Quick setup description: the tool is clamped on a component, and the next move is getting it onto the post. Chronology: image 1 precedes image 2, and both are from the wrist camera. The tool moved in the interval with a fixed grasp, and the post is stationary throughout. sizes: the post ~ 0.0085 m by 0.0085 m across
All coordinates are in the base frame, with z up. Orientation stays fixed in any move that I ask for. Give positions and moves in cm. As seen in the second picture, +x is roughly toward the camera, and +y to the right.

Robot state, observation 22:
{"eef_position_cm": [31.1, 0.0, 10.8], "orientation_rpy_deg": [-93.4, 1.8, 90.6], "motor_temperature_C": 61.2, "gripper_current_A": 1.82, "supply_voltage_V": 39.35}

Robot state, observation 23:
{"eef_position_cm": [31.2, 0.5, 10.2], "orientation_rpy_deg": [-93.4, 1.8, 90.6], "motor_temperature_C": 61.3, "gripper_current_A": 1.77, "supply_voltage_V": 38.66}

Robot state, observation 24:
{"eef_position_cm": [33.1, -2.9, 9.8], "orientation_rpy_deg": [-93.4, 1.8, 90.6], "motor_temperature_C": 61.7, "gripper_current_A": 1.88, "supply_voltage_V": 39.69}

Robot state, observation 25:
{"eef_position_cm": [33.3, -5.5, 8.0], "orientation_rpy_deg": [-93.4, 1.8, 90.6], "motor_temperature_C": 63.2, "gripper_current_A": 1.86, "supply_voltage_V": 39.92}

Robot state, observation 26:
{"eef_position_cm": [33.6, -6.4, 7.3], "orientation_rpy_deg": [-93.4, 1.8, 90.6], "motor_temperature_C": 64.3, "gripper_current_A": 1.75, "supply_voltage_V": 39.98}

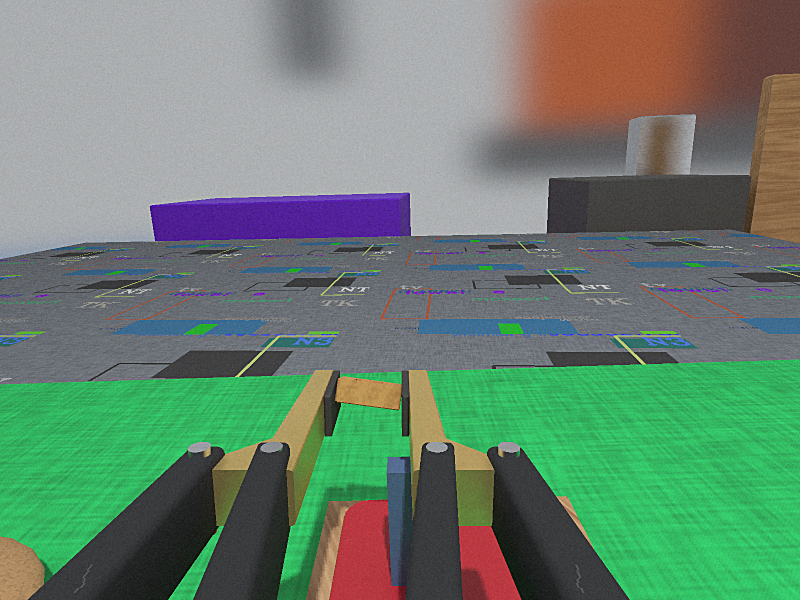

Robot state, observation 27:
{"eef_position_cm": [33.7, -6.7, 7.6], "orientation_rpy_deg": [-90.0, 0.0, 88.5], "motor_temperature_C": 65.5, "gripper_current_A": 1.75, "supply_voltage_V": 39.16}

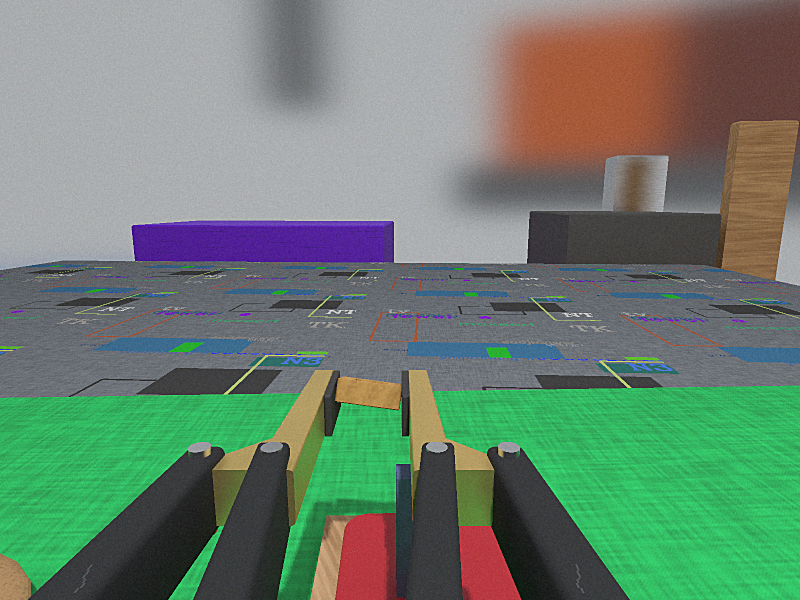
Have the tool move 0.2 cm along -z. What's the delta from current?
[0.0, 0.0, -0.2]
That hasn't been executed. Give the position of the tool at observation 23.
[31.2, 0.5, 10.2]
